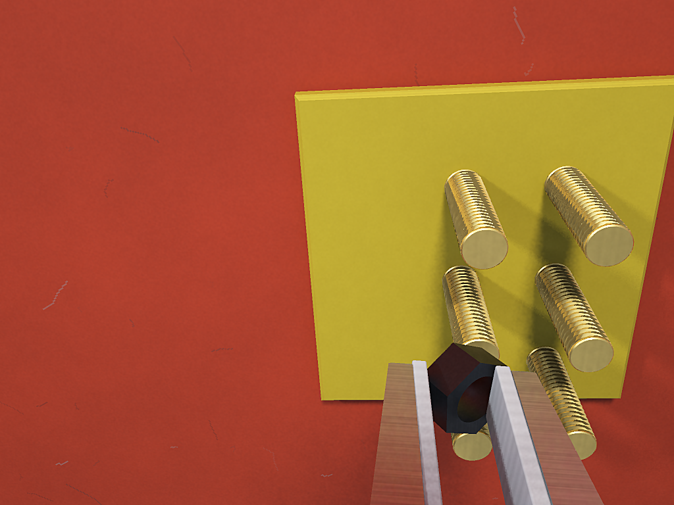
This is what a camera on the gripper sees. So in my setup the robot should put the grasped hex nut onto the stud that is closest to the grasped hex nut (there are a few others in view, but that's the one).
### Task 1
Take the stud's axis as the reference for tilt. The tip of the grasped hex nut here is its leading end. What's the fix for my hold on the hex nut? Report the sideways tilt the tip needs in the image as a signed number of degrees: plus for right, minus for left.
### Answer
33°
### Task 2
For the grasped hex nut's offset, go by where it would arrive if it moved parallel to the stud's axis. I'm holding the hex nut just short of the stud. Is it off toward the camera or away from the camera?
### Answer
It's off toward the camera.
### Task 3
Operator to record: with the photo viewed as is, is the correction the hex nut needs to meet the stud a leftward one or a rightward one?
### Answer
Rightward
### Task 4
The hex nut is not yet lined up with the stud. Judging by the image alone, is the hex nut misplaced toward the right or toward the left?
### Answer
Toward the left
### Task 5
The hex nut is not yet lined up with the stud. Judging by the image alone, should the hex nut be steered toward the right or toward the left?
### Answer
Toward the right
